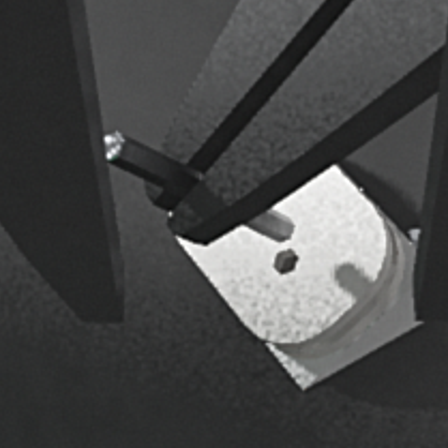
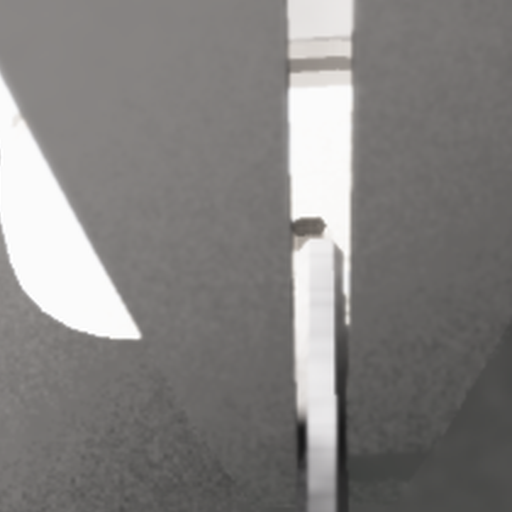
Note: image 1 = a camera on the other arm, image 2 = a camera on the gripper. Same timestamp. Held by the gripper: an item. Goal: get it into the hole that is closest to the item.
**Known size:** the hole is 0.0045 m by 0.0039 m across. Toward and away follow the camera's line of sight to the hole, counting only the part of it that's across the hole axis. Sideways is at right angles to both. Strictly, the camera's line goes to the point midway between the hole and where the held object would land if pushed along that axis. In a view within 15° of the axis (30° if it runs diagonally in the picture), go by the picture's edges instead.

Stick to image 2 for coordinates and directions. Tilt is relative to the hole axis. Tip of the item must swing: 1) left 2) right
1
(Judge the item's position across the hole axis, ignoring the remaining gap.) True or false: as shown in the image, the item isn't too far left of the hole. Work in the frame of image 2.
True
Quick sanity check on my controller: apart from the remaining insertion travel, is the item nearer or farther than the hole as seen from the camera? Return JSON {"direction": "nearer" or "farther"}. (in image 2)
{"direction": "nearer"}
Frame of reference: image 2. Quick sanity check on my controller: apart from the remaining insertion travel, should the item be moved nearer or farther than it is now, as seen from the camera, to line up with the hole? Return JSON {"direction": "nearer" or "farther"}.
{"direction": "farther"}
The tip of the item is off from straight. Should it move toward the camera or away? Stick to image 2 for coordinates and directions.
away
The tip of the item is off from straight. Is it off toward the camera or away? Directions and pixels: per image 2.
toward
